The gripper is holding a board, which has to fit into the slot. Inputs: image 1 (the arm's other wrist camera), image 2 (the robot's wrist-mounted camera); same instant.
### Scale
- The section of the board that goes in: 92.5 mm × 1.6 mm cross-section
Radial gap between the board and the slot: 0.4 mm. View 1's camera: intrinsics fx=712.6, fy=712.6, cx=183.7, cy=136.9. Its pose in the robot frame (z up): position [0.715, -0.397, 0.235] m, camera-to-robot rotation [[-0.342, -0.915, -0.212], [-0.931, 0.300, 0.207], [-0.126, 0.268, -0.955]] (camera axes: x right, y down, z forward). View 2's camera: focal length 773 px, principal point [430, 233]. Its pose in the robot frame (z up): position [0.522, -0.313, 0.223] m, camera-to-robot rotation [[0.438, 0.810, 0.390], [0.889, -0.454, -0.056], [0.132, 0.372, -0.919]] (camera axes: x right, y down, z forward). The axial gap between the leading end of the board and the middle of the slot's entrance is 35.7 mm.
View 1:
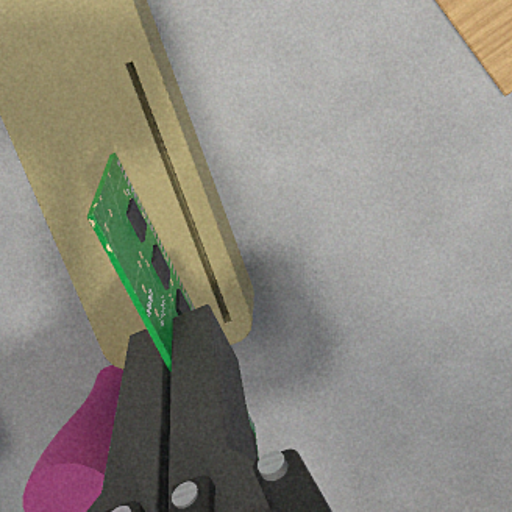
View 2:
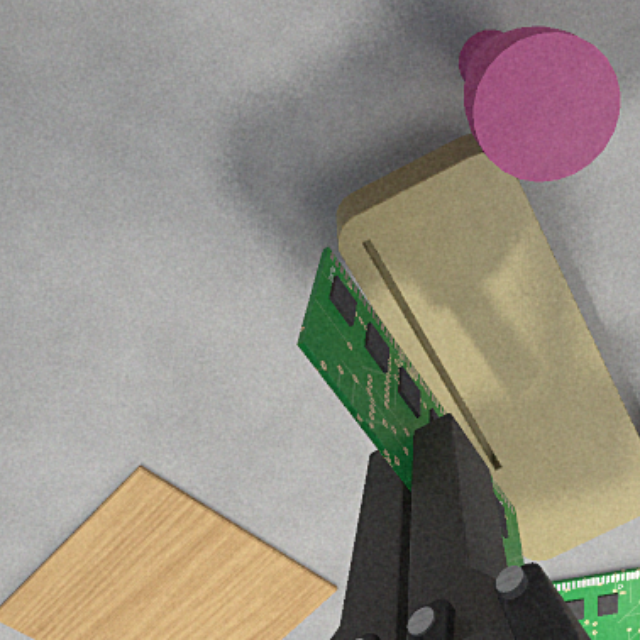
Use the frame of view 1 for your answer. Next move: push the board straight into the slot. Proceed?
Not yet. Swing the board's tail end 6° left, pivoting on its leading end. Twist it 5° clockwise, as seen from its tail end. Shift the board 10.3 mm left and 13.5 mm toward the camera. Then push it straight in.
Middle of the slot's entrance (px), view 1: [180, 198]
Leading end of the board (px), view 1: [186, 296]
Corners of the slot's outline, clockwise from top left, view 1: [127, 68], [134, 66], [230, 317], [223, 319]
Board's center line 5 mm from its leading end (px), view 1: [186, 305]
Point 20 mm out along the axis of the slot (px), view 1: [171, 221]
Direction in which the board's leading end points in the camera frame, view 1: [0.01, -0.27, 0.96]
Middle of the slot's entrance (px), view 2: [437, 364]
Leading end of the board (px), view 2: [426, 388]
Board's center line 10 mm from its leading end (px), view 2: [427, 412]
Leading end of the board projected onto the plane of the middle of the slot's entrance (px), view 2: [411, 322]
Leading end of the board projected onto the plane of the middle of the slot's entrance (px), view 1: [199, 244]
